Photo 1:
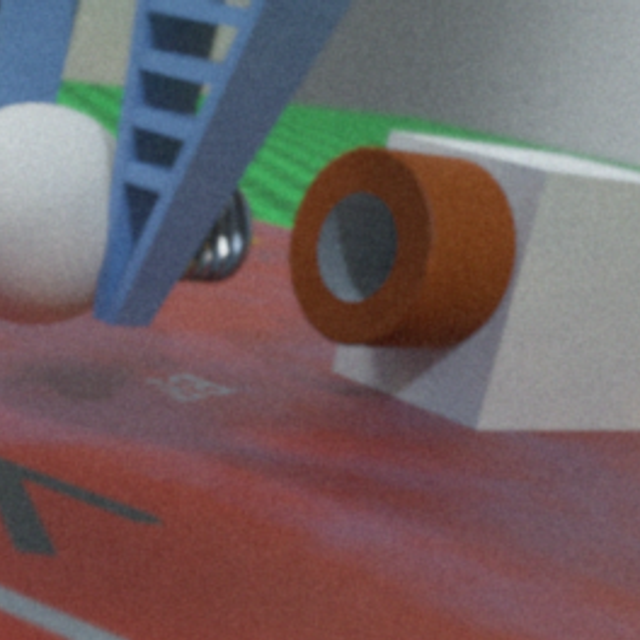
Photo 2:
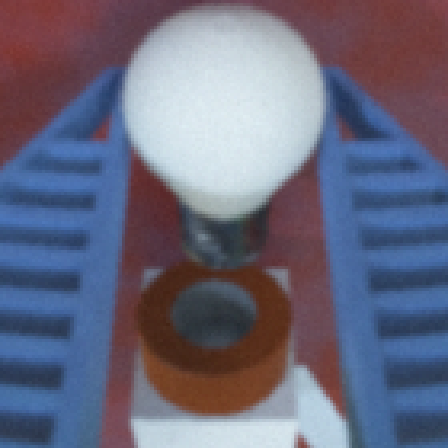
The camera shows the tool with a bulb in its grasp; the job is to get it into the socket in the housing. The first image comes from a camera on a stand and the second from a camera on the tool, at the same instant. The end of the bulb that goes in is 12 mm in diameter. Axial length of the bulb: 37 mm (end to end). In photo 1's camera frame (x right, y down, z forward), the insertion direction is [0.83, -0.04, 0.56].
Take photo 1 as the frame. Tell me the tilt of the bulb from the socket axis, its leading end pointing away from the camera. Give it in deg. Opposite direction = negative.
0
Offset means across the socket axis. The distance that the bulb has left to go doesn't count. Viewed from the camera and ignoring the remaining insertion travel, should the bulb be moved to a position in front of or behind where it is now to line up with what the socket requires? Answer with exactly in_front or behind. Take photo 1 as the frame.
in_front
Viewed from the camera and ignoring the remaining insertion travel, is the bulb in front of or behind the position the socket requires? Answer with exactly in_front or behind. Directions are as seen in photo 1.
behind
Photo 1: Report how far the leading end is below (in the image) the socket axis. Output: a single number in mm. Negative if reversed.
0
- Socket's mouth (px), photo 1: (356,246)
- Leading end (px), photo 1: (221,232)
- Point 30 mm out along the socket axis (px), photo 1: (163,230)
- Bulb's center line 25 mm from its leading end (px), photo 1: (42,216)
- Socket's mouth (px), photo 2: (214,313)
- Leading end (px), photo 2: (224,237)
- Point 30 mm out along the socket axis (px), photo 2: (211,192)
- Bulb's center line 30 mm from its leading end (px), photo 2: (224,76)
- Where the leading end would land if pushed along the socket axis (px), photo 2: (224,313)
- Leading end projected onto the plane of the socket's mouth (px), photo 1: (347,242)
